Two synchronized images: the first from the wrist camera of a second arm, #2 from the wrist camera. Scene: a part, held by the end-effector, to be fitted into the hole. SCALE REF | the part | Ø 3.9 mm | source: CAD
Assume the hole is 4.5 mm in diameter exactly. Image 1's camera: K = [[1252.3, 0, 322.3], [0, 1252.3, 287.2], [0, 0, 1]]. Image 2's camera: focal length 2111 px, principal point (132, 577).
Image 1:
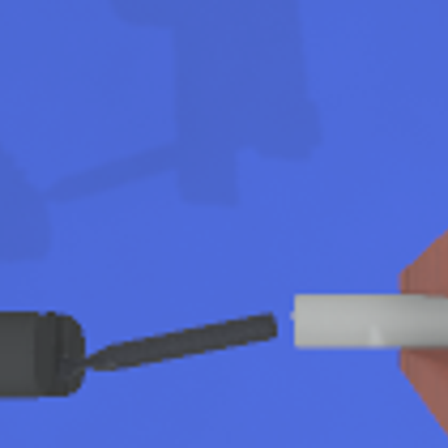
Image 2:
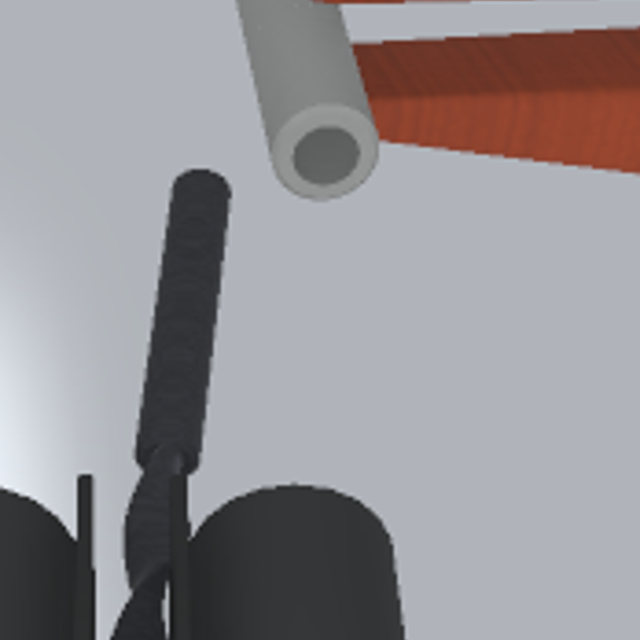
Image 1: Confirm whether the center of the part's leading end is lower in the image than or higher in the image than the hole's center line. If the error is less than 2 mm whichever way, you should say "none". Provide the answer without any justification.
none
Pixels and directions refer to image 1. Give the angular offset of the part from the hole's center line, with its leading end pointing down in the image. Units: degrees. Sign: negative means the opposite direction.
-10
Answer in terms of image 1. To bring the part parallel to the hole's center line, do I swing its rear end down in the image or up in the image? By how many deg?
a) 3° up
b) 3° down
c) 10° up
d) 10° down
c
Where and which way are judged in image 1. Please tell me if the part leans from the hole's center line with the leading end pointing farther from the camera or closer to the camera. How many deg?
Closer, 10°
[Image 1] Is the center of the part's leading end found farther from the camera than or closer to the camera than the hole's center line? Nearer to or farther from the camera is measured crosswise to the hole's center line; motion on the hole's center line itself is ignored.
Farther
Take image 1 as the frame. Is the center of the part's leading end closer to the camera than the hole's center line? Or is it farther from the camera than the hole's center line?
Farther
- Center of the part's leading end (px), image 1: (274, 325)
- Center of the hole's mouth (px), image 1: (294, 321)
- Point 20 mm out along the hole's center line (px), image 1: (147, 323)
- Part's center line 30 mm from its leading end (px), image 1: (79, 364)
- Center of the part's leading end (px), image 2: (201, 187)
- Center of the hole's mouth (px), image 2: (326, 156)
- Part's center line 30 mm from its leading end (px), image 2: (156, 541)
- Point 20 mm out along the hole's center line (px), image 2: (370, 329)
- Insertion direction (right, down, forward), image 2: [-0.06, -0.66, 0.74]
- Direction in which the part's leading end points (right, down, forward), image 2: [0.11, -0.78, 0.61]
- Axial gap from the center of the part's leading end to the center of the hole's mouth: 3 mm
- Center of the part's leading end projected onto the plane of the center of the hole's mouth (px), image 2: (197, 162)
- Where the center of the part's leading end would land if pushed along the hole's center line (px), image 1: (296, 325)
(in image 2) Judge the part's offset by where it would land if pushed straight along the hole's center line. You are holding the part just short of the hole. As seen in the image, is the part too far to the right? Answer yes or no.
No
